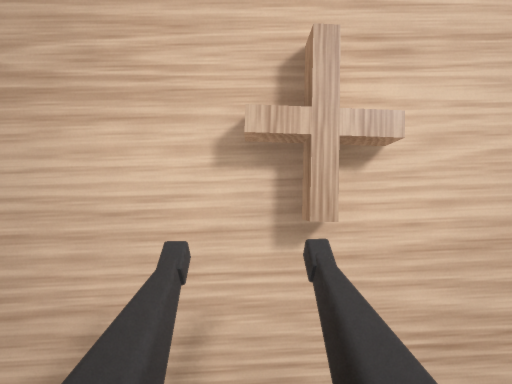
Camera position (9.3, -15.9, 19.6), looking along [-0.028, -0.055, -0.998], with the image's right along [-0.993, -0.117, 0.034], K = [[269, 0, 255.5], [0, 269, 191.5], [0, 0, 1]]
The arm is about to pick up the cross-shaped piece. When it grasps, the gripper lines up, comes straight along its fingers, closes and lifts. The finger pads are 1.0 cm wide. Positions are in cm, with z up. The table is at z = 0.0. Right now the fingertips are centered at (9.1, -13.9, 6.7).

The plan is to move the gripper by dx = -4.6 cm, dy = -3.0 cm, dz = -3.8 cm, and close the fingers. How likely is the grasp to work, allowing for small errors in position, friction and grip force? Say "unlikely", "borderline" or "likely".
borderline
